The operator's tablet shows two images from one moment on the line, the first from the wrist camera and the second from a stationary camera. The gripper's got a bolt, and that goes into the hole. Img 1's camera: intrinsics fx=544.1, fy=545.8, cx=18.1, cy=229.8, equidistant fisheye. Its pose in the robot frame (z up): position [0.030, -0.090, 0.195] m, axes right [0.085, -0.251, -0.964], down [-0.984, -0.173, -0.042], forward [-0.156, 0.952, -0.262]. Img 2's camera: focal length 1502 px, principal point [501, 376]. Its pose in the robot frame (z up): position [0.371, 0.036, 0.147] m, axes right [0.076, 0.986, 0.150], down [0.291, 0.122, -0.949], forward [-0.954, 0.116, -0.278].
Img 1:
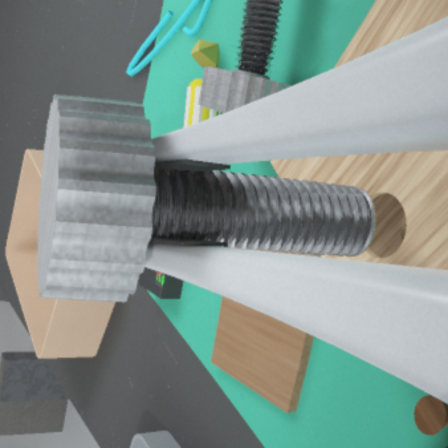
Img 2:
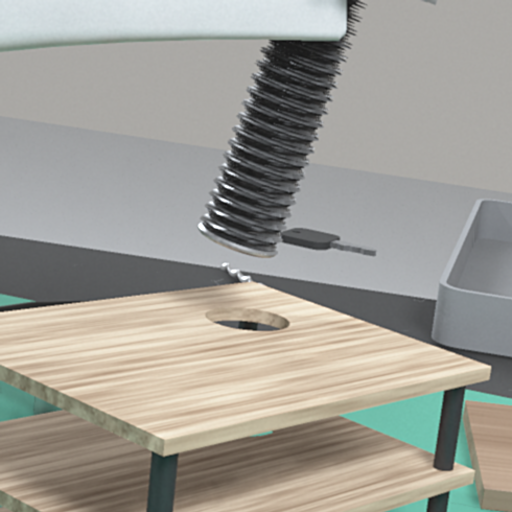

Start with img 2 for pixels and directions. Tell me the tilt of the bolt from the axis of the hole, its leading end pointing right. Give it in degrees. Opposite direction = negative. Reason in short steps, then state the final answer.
Leading end at [236, 242]
30 mm back along its center line: [279, 123]
If it were straight, that would be at [249, 115]
The difference has a component of 30.2 px right
At about 4.4 px/mm, that's 30.2 / 4.4 = 6.9 mm
Its tail end leans asin(6.9 / 30) = 13° that way, so its leading end points left
So: -13

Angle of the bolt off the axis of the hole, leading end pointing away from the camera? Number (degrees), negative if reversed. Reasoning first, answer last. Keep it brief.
If it were straight, the bolt would be seen about 78° from end-on
It's seen about 78° from end-on
Its tail end leans 78 - 78 = 0°
So: 0
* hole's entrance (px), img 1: [381, 225]
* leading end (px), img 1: [356, 222]
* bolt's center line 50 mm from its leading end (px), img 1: [197, 207]
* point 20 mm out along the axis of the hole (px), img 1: [341, 221]
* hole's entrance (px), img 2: [247, 319]
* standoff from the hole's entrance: 18.4 mm
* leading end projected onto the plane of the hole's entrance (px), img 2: [228, 317]
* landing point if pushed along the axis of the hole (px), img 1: [392, 225]

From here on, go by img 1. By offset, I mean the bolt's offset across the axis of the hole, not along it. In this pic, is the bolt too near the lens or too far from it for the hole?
Too near

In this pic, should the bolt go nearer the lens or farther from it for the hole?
Farther
